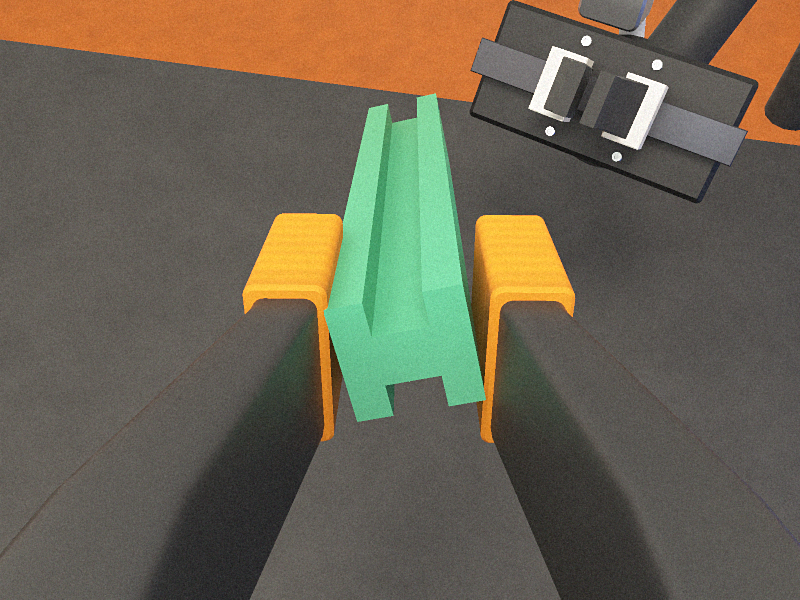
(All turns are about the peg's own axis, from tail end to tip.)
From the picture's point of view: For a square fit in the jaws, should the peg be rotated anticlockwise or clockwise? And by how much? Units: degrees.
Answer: 13° clockwise
